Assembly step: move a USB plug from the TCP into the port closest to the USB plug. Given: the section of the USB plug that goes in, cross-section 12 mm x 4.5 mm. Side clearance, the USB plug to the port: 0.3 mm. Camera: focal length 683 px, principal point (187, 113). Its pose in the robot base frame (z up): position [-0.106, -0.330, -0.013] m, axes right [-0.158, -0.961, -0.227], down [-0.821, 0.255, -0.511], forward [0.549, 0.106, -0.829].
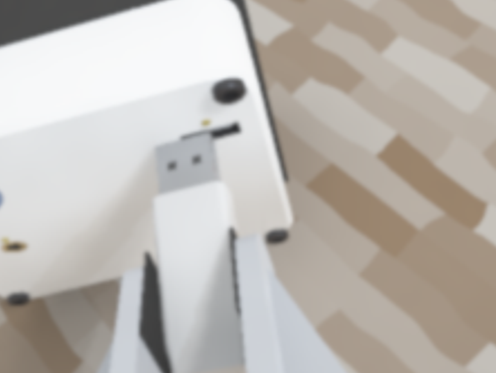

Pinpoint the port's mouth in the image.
(211, 134)
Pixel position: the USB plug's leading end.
(184, 143)
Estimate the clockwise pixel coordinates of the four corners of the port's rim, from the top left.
(179, 136), (238, 120), (242, 132), (185, 147)
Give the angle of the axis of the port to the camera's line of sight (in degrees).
59 degrees
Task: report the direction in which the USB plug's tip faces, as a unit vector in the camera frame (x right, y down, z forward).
[-0.11, -0.84, 0.54]
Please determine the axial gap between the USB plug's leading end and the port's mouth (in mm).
0 mm
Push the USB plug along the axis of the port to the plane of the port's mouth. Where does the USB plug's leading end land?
(184, 141)
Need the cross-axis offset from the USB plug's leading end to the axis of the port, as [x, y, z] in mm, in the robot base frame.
[0.0, -5.8, 0.1]
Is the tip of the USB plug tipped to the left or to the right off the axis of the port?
Right
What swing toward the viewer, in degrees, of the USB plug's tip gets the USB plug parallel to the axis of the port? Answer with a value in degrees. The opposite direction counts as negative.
-1
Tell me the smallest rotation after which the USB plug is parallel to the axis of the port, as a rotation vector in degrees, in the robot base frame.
[0, 0, 3]
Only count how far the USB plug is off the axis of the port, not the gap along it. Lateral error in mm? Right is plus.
-6 mm
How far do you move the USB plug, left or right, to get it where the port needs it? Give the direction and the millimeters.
6 mm right
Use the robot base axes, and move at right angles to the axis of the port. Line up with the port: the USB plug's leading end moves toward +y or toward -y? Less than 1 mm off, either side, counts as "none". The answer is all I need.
-y
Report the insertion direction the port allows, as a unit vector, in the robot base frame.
[1.00, 0.00, 0.00]
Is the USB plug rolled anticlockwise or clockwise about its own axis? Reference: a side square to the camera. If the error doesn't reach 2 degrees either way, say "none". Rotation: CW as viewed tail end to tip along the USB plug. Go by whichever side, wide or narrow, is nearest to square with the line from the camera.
Anticlockwise
